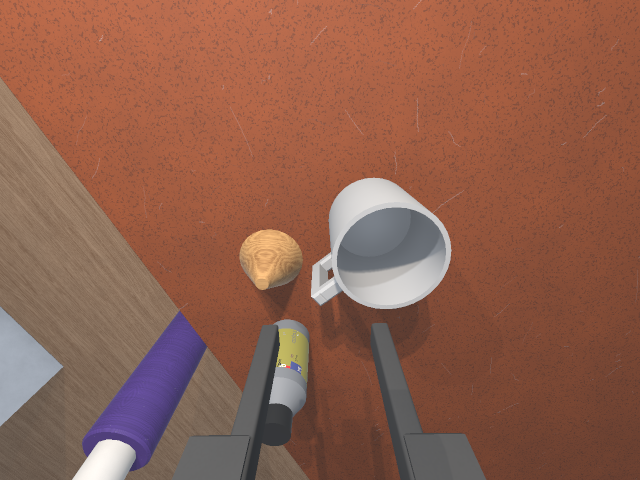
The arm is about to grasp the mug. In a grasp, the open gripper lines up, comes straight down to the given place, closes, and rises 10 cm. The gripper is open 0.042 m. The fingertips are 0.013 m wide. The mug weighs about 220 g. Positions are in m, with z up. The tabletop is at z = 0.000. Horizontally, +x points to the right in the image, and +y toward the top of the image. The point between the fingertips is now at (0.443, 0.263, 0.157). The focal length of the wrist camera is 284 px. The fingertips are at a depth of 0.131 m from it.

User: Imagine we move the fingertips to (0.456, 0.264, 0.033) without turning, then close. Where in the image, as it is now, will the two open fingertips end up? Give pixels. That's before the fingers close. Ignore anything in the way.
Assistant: (314, 233) and (363, 232)

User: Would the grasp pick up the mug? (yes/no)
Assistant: yes

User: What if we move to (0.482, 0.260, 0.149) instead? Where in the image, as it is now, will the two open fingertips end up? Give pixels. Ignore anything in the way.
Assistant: (360, 326) and (446, 325)

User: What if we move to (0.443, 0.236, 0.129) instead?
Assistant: (288, 336) and (359, 335)

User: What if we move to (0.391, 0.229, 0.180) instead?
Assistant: (158, 431) and (254, 430)

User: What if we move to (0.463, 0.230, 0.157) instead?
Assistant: (323, 385) and (406, 384)

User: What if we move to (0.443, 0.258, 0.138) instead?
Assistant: (284, 315) and (363, 314)

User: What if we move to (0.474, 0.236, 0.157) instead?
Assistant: (346, 376) and (430, 375)

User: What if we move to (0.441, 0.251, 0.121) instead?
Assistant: (285, 307) and (355, 306)

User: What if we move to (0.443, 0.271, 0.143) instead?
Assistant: (282, 299) and (366, 298)
